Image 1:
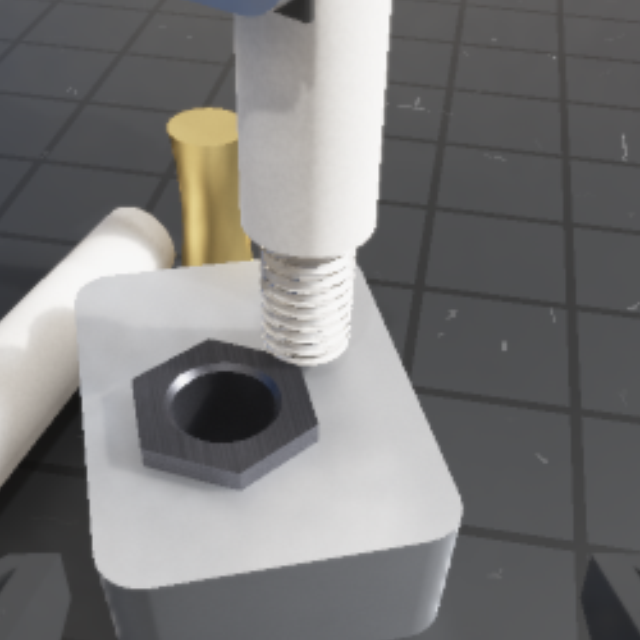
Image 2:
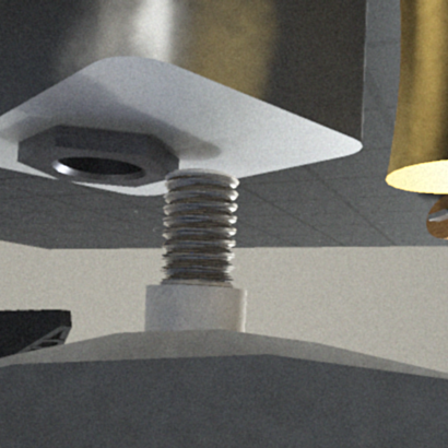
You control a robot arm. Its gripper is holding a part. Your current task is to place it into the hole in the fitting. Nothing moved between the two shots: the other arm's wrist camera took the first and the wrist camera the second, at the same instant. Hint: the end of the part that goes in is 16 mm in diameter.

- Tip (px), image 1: (305, 338)
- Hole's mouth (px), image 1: (223, 401)
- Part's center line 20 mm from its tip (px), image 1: (307, 239)
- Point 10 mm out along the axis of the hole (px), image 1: (219, 354)
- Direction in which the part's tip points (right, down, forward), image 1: [-0.03, 0.64, 0.77]
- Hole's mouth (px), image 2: (100, 169)
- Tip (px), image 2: (201, 177)
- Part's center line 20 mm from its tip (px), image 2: (197, 271)
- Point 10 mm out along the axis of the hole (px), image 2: (97, 217)
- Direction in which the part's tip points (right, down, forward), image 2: [0.05, -1.00, 0.05]
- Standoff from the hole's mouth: 0.2 mm
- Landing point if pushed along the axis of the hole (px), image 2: (201, 176)
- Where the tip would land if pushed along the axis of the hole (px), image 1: (305, 339)
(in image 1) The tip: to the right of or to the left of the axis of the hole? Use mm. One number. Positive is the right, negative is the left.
+14.5
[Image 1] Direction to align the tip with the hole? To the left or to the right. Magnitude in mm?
14.5 mm left
